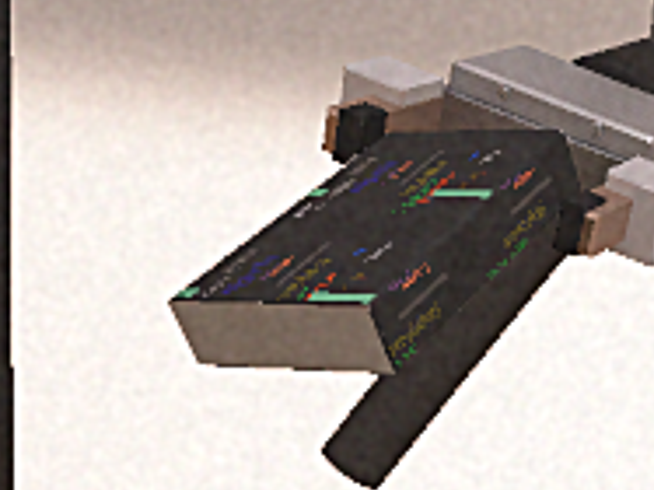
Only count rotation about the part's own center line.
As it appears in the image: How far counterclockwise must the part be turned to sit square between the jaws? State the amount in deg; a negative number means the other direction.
-23
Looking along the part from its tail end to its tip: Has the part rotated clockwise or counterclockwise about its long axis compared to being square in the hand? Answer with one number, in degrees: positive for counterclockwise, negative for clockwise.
-23
